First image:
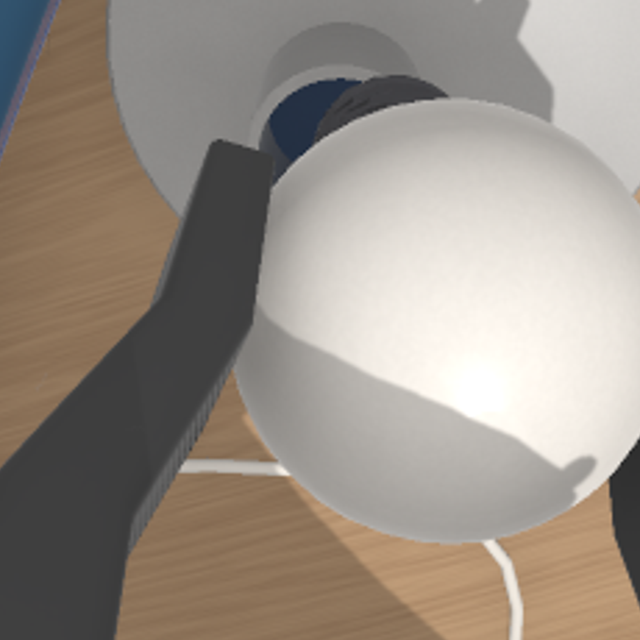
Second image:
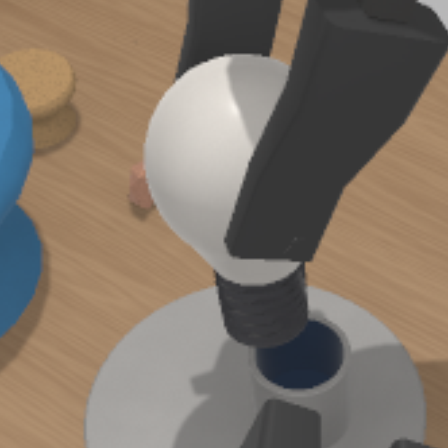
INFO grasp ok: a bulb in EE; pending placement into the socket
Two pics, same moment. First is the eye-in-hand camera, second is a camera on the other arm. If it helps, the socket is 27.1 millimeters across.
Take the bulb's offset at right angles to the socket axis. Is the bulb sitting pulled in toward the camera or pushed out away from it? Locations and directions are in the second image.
Pushed out away from the camera, 4.1 mm.

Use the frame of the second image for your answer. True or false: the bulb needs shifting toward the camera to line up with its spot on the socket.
True

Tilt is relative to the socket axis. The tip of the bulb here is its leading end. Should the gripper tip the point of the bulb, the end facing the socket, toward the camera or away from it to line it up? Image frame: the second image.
Away from it

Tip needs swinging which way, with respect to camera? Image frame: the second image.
Away from the camera.
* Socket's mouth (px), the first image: (339, 156)
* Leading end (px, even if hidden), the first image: (392, 151)
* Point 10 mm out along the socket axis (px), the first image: (338, 177)
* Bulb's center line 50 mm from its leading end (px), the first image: (441, 294)
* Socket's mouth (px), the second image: (299, 353)
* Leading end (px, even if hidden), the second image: (266, 318)
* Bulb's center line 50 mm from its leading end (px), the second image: (248, 182)
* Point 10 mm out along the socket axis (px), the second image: (298, 332)
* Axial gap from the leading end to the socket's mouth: 12.6 mm
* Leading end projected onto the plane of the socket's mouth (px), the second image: (268, 345)
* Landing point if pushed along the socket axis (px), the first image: (390, 126)
